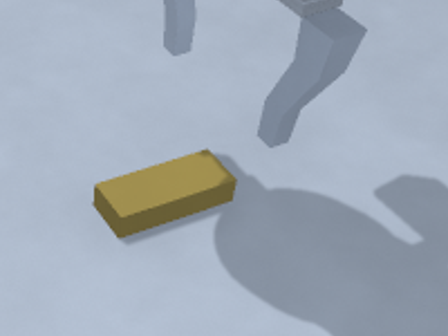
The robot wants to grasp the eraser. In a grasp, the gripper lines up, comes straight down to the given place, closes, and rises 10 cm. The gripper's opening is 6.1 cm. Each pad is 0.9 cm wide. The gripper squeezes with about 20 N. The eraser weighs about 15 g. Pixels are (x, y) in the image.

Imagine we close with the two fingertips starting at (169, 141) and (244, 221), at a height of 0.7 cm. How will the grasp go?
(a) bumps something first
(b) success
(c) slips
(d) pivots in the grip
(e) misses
b
